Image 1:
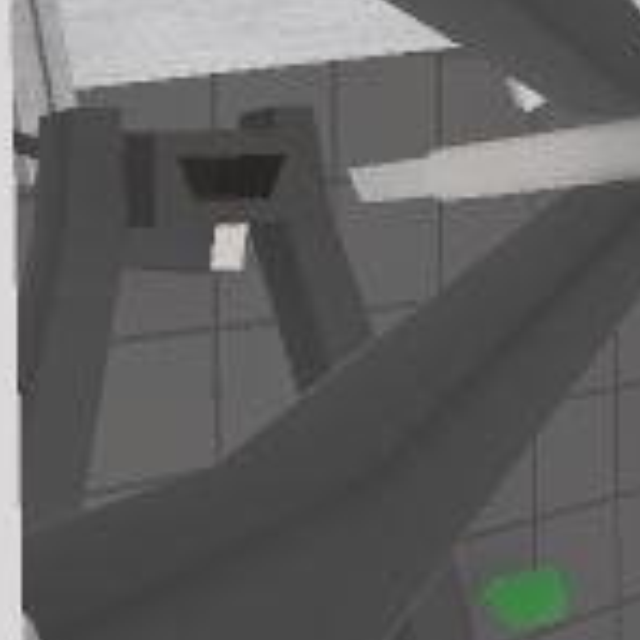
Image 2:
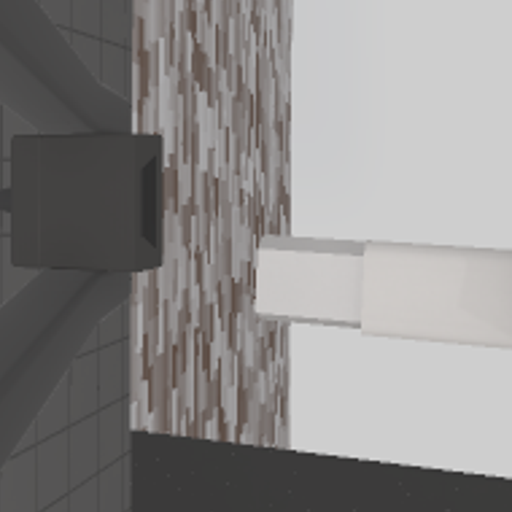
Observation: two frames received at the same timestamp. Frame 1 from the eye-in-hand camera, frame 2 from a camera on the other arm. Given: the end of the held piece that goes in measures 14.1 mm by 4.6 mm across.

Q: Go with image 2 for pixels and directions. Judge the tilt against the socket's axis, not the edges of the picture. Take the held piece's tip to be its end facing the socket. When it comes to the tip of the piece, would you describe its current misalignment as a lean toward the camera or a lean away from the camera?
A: Toward
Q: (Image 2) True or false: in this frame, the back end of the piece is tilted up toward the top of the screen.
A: False
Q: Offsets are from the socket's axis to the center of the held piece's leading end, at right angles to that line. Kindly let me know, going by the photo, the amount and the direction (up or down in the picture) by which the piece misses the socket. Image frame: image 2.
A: Down, 12.3 mm
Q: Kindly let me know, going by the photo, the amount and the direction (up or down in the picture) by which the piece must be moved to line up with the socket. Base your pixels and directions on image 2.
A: Up, 12.3 mm
